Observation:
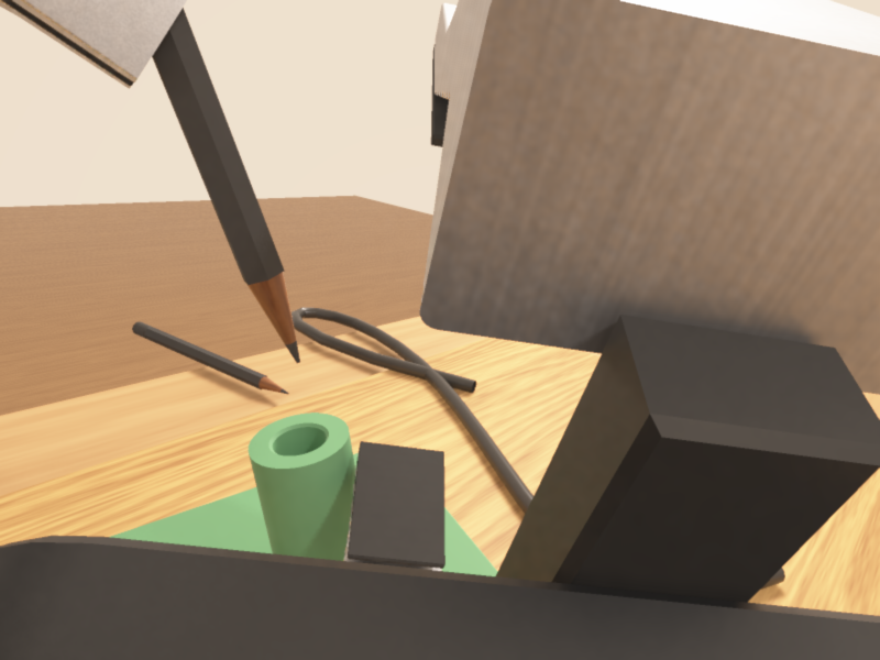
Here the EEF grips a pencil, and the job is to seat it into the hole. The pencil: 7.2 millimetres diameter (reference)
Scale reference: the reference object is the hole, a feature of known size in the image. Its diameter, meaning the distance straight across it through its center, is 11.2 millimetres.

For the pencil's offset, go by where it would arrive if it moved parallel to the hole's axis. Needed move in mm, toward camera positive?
-18 mm
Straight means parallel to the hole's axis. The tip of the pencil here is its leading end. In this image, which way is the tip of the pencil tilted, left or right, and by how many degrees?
Right, 10 degrees
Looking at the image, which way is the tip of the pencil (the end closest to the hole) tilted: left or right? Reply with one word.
right
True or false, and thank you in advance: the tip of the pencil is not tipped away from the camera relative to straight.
True
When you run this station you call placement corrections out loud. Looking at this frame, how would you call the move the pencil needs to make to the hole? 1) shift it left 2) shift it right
1
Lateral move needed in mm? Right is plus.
-3 mm
